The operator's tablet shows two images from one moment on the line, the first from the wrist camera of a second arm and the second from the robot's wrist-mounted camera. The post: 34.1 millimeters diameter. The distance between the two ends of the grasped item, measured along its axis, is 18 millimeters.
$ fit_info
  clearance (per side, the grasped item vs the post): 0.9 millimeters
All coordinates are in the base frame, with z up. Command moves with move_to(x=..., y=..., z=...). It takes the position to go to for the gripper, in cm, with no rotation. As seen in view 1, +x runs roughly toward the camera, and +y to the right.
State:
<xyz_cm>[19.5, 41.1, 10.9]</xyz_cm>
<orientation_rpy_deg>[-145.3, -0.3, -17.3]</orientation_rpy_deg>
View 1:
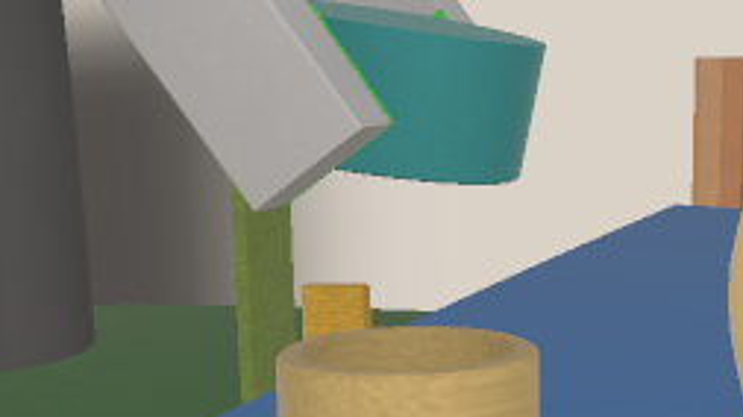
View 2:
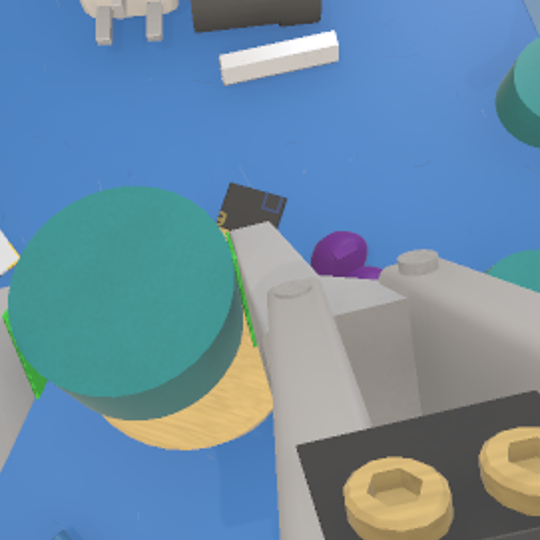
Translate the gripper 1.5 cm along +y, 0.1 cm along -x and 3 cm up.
move_to(x=19.4, y=42.6, z=13.9)
